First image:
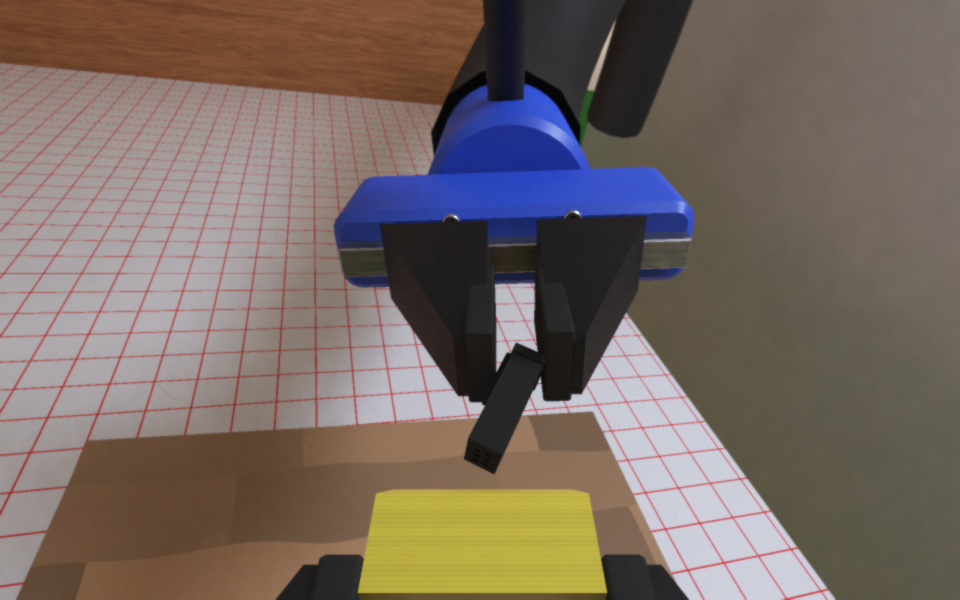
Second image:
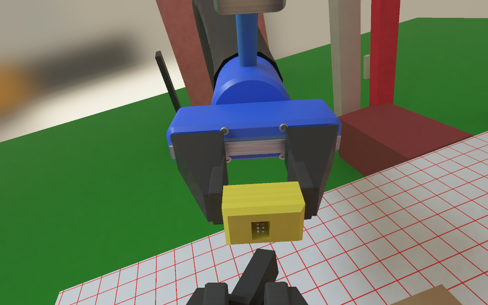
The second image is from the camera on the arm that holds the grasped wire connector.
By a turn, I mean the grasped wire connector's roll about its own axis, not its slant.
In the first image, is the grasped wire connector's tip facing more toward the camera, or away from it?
toward
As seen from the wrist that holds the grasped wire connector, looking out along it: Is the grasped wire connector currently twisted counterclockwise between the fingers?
yes
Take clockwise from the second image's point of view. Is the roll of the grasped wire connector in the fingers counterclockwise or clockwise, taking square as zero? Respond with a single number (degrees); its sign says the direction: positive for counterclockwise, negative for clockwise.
10
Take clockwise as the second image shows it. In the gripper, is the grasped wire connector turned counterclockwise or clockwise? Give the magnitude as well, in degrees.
counterclockwise, 10°
